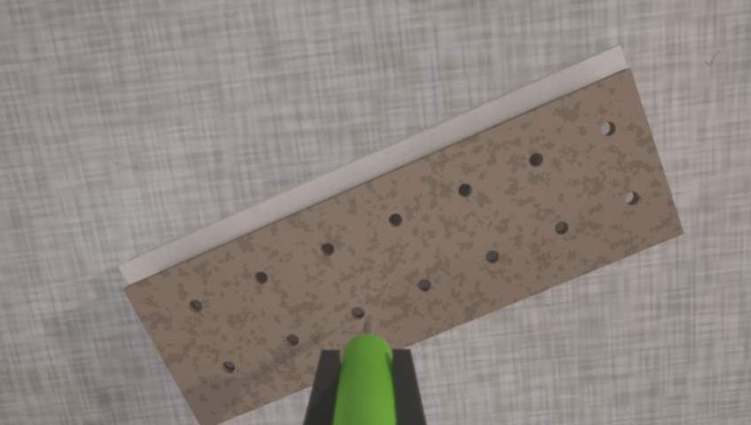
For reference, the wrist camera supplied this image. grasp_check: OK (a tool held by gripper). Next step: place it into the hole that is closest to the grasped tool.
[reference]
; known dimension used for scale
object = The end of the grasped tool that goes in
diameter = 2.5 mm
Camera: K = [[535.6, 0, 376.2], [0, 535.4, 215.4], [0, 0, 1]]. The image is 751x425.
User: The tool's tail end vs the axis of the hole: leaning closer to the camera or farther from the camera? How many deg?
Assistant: 0 degrees

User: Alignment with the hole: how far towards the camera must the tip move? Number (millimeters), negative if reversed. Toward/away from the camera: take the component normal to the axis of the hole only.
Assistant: -0.5

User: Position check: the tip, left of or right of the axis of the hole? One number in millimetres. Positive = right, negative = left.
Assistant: 2.9

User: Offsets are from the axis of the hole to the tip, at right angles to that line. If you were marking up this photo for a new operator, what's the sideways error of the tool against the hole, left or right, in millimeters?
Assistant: Right, 2.9 mm

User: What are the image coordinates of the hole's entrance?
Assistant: (357, 313)

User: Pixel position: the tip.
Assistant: (368, 320)

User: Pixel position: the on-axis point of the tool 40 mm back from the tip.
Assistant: (365, 402)

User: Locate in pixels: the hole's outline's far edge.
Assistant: (357, 319)

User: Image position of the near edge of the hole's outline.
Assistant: (358, 306)

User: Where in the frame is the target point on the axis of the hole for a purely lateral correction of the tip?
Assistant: (357, 321)

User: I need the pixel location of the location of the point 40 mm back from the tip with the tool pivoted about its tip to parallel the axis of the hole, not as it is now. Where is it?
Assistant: (367, 402)

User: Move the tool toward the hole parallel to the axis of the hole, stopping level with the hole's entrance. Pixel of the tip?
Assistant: (368, 311)
